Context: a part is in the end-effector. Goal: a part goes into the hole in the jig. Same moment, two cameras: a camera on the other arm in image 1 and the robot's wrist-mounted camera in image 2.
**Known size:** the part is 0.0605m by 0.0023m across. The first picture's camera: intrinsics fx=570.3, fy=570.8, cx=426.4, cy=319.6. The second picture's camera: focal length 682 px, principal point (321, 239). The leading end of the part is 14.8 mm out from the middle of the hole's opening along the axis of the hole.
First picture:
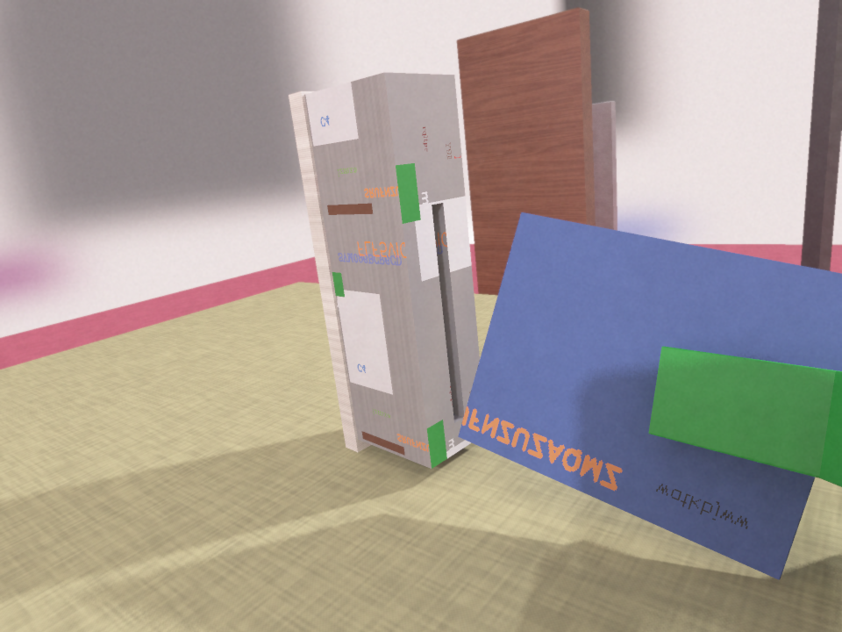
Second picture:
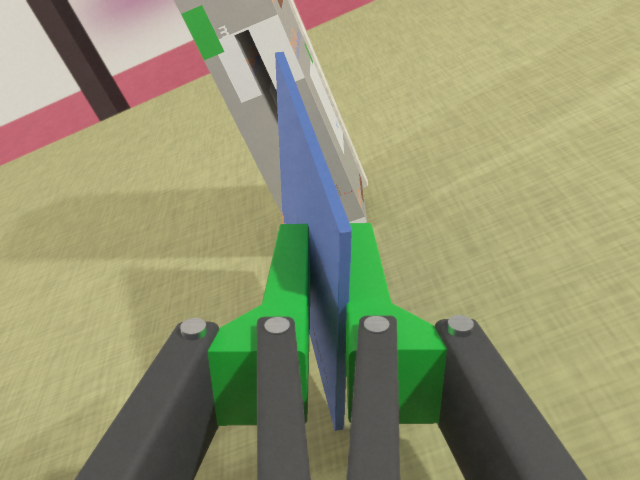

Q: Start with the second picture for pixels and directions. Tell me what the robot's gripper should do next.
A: Swing the part's tail end 13 deg left and 7 deg toward the camera, pivoting on its leading end. Twist it 21 deg counterclockwise, as seen from its tail end. Then push it straight in.
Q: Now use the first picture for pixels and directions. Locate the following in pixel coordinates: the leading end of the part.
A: (490, 326)
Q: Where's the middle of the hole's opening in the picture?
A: (449, 317)
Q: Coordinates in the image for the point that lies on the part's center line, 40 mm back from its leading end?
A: (645, 375)
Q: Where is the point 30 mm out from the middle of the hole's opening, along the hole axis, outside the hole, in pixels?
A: (541, 331)
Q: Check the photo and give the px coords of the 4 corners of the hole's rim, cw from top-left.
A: (431, 204), (443, 202), (464, 417), (454, 423)
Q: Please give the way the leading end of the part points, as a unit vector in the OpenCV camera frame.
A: [-0.81, -0.27, 0.52]
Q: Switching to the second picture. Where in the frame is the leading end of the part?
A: (283, 150)
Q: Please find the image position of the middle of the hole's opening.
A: (285, 128)
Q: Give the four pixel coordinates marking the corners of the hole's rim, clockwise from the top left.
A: (234, 35), (248, 29), (330, 208), (317, 213)
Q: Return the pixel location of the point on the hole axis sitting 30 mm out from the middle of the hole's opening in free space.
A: (280, 171)
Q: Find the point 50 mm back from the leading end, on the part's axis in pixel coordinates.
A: (318, 264)
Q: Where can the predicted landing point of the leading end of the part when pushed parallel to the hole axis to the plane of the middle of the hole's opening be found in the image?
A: (285, 130)
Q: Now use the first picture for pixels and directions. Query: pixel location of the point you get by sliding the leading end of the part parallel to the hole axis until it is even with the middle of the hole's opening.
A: (448, 320)
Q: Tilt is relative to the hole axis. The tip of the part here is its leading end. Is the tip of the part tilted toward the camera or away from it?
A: toward
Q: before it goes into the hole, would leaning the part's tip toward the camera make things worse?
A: yes
